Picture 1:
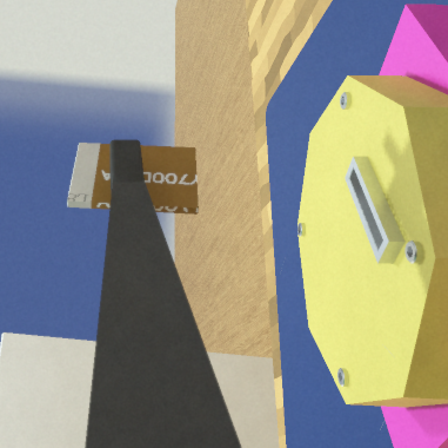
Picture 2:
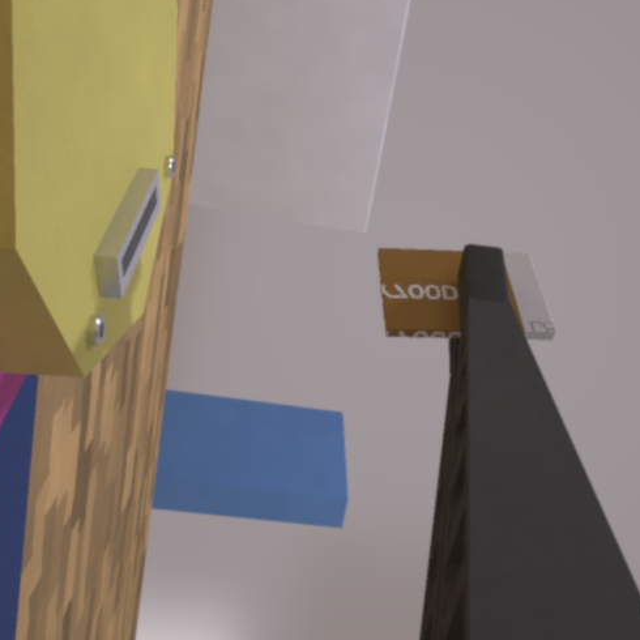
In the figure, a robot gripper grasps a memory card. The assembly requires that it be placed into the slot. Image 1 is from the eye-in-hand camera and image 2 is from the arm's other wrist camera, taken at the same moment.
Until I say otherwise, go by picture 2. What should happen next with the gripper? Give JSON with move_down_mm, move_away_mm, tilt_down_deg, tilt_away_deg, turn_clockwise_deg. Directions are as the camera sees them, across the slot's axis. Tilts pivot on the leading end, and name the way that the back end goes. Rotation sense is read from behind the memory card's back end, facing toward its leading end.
{"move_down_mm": -7.8, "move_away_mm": -5.0, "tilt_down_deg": 2, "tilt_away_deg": -2, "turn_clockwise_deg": 4}
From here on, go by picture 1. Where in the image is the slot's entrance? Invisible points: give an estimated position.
(364, 206)
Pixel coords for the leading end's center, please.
(196, 179)
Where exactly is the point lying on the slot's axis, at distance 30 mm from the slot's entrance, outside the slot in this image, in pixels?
(248, 204)
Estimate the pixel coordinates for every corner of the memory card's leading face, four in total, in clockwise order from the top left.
(195, 147), (198, 208), (197, 214), (194, 153)
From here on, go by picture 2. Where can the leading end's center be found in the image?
(381, 289)
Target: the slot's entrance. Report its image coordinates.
(141, 229)
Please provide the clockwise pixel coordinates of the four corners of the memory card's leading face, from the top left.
(378, 247), (386, 328), (385, 336), (377, 255)
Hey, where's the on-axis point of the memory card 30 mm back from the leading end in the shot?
(531, 294)
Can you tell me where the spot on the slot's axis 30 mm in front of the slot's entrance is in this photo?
(308, 242)
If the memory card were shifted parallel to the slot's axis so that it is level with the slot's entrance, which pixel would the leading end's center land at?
(144, 272)
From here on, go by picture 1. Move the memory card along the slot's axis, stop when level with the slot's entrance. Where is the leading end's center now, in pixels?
(376, 182)
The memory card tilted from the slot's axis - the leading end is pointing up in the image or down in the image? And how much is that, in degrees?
down, 2 degrees
